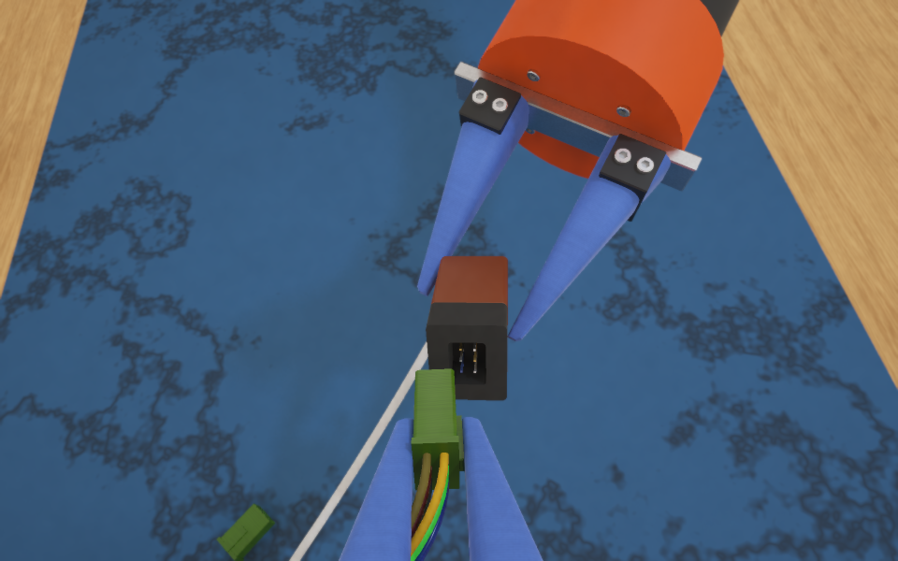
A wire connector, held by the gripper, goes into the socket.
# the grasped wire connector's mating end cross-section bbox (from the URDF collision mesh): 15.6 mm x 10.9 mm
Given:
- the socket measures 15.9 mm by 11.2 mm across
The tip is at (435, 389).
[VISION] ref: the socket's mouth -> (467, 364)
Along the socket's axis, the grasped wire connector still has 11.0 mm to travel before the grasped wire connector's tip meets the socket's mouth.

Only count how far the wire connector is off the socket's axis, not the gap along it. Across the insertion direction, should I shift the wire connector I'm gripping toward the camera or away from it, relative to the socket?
I should shift it toward the camera.

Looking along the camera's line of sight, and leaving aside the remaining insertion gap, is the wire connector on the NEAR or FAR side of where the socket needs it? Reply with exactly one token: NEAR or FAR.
FAR

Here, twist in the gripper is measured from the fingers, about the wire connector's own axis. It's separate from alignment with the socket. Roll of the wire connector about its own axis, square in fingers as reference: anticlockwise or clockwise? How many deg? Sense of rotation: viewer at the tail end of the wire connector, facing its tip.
anticlockwise, 1 deg

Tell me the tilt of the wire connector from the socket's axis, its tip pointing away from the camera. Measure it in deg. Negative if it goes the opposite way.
-1

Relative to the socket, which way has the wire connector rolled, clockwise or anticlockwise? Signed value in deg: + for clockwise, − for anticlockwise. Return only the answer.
1

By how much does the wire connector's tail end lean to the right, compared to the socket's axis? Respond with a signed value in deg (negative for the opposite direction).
7

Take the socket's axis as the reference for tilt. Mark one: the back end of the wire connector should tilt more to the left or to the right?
left

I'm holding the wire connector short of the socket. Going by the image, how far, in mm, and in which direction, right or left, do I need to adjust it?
8 mm, right

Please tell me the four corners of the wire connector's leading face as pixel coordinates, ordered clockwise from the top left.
(415, 369), (454, 368), (455, 408), (418, 409)

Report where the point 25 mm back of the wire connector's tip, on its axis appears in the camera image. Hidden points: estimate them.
(436, 458)

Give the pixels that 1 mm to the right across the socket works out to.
3.3

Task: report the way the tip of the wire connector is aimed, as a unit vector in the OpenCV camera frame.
[-0.03, -0.54, 0.84]

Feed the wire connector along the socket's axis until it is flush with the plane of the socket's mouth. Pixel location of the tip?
(439, 365)

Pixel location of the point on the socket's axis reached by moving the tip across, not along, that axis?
(465, 388)

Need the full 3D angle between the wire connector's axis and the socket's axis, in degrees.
7 deg
